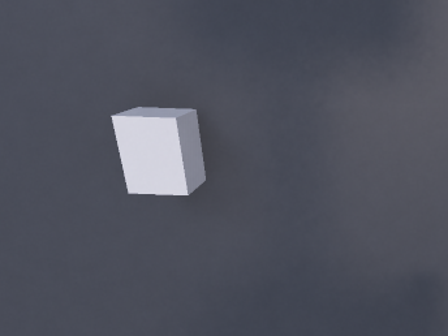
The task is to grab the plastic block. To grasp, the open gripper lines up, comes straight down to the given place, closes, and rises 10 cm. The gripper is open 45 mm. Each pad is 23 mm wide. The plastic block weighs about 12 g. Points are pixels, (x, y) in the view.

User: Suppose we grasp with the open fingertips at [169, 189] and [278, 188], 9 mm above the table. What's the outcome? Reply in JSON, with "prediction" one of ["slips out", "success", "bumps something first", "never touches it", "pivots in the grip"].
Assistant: {"prediction": "bumps something first"}
